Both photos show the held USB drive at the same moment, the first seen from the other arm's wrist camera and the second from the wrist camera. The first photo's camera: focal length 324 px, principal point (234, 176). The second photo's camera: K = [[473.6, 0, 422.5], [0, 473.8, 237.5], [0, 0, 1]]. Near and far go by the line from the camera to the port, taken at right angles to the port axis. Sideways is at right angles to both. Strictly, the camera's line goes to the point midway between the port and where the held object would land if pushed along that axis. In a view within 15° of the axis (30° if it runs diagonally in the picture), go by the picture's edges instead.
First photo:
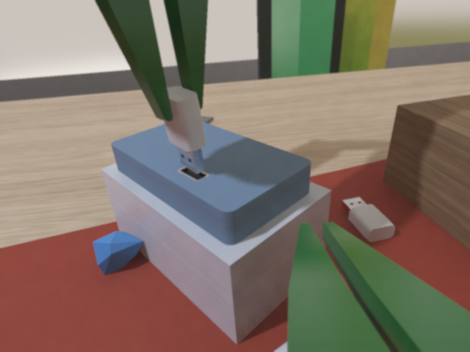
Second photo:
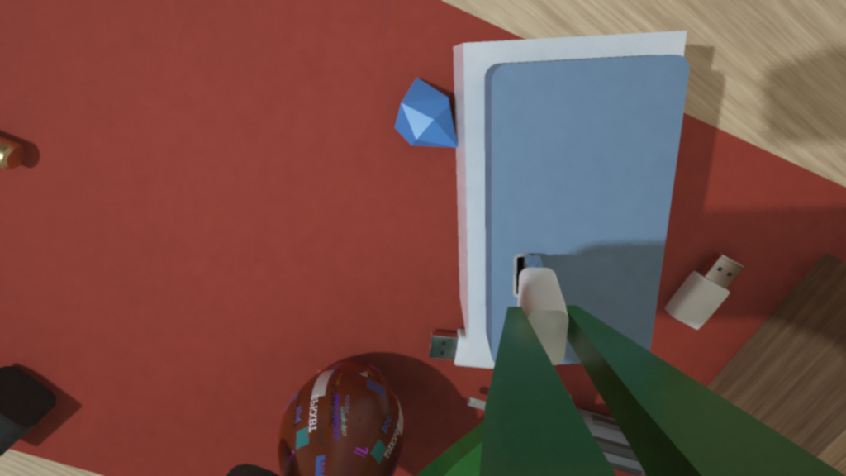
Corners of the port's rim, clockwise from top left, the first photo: (179, 170), (189, 166), (207, 175), (197, 180)

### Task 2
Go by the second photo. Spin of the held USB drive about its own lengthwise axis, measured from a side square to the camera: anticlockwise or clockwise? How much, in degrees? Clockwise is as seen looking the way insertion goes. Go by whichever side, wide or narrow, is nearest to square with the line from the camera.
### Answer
Clockwise, 15°
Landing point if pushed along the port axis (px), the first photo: (193, 170)

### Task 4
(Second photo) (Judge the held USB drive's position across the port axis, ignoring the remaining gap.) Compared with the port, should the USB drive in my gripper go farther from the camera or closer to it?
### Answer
It should go farther from the camera.

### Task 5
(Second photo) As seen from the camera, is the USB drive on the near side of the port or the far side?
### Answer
near
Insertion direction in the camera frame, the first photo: [0.06, 0.86, 0.50]
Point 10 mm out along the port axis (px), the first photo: (190, 151)
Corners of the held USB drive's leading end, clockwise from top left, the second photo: (524, 254), (540, 254), (537, 290), (522, 289)
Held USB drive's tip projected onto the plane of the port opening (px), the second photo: (529, 270)
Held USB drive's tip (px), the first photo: (193, 166)
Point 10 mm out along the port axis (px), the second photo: (532, 290)
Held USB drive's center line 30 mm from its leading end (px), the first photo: (178, 101)
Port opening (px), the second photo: (525, 275)
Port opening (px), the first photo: (193, 172)
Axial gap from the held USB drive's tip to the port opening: 1.7 mm
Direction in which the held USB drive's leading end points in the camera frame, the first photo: [0.10, 0.80, 0.59]
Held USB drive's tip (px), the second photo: (531, 272)
